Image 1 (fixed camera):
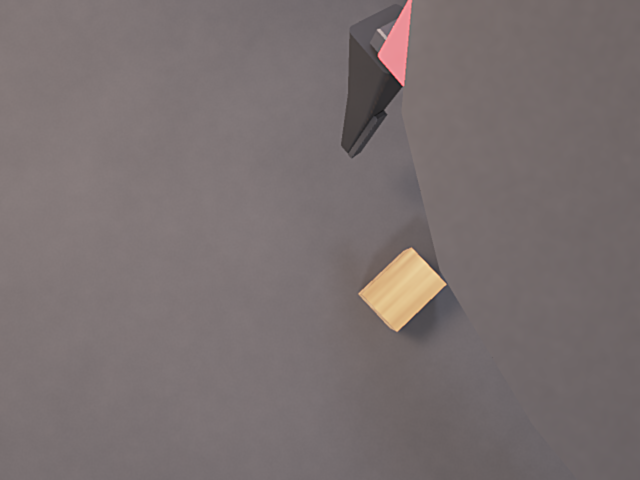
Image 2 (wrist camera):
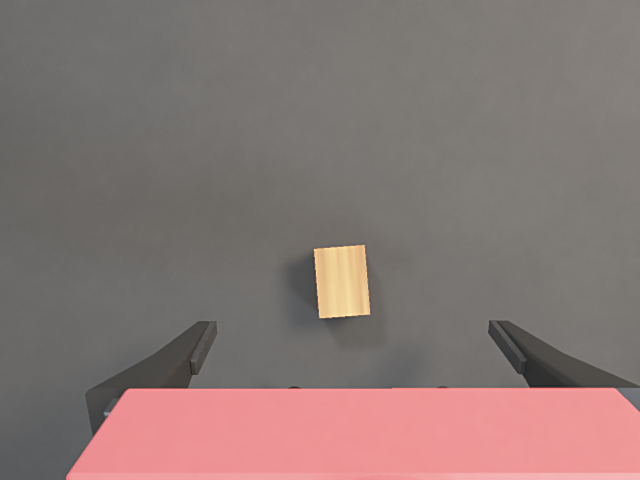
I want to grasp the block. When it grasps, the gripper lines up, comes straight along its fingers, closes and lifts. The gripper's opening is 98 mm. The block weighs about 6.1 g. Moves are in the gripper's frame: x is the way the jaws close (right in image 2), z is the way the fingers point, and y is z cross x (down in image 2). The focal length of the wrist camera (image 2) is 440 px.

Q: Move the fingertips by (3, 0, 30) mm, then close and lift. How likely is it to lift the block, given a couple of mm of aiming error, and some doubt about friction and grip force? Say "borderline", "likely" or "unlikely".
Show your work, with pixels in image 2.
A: Open fingertips: (239, 293) and (468, 292)
Their height above the table: 6 mm
Way in: clear.
The fingers overlap it by 14 mm from their tips.
Width at the pads: 20 mm
Once gripped, the pads press on it about 5° from head-on.
Weight: about 6.1 g
Center of mass: (341, 280)
The pads can hold that.
Answer: likely

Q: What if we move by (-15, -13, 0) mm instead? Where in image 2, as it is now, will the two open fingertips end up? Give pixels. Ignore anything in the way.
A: (172, 295) and (449, 294)

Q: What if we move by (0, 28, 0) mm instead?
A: (222, 393) and (480, 393)

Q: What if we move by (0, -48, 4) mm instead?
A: (209, 193) and (498, 192)

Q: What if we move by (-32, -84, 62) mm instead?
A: (163, 90) and (384, 88)

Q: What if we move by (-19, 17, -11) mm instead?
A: (160, 385) and (439, 385)
